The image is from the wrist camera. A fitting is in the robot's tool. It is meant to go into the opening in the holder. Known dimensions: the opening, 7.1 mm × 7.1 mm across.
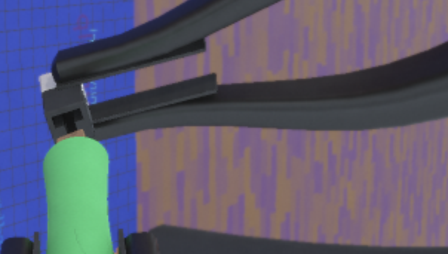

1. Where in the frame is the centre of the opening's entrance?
[70, 125]

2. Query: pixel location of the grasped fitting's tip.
[74, 145]

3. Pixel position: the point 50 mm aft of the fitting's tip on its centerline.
[78, 241]

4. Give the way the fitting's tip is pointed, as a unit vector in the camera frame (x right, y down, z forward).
[-0.02, -0.41, 0.91]

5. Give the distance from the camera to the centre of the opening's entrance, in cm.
24.7 cm

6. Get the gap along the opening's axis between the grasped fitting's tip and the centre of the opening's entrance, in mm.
7.8 mm

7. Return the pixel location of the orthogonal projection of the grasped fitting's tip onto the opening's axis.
[72, 139]

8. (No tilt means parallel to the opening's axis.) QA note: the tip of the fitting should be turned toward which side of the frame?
Left

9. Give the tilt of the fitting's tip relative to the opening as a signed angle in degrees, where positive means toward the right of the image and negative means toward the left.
+3°

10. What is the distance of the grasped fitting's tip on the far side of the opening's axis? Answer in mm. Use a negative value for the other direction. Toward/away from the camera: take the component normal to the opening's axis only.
1.4

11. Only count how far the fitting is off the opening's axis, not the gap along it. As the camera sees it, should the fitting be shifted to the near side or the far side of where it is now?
the near side

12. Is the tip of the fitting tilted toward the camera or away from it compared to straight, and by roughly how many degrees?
Away from the camera, 5°

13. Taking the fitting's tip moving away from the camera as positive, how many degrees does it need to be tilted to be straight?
-5°

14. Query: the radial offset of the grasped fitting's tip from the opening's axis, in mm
1.4 mm
